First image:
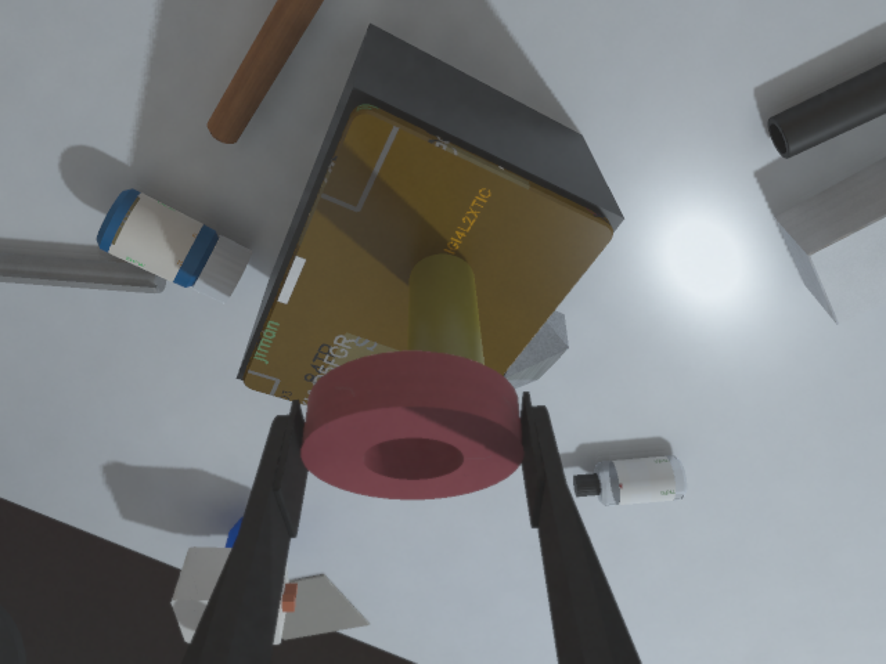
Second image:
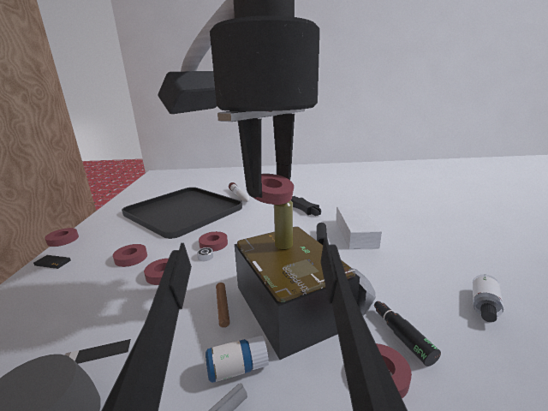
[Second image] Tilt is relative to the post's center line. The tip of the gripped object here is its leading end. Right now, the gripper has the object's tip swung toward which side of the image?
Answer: Left
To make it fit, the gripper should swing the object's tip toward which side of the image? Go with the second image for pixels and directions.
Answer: Right
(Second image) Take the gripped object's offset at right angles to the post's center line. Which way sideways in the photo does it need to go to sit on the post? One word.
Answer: right
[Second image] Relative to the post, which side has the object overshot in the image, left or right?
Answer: Left
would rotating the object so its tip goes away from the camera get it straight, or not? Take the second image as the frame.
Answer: no
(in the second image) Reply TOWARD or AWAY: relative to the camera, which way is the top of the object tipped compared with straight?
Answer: TOWARD
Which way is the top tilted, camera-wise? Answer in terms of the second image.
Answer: Toward the camera.
